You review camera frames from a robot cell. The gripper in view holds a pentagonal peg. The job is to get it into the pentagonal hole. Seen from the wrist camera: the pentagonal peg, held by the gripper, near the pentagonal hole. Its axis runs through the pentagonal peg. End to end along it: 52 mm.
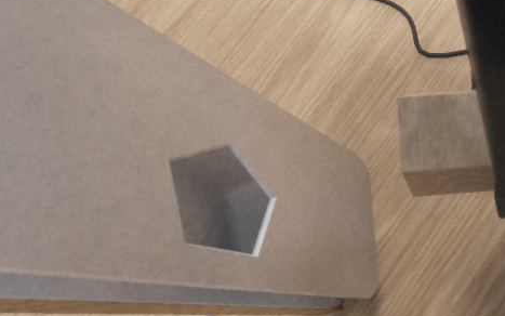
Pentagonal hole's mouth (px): x=228, y=199
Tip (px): x=407, y=142
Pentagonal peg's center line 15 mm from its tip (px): x=461, y=138
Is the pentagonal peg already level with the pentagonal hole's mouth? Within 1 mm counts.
No
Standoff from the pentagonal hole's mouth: 44.4 mm
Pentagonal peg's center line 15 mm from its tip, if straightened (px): x=457, y=125
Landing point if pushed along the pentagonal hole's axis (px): x=274, y=187
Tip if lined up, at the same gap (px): x=381, y=147
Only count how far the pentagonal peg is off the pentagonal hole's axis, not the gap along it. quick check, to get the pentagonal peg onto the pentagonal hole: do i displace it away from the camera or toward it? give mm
toward the camera, 17.0 mm
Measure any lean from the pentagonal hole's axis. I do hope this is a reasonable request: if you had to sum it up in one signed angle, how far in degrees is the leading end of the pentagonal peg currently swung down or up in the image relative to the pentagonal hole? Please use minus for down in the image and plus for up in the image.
+15°
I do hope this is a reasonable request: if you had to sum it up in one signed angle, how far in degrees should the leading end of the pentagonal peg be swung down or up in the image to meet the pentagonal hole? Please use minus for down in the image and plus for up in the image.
-15°
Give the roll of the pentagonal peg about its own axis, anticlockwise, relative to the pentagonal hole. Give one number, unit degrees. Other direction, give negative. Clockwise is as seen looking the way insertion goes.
0
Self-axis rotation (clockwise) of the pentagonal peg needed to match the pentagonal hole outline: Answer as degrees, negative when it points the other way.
0
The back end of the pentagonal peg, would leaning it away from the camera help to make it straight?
No
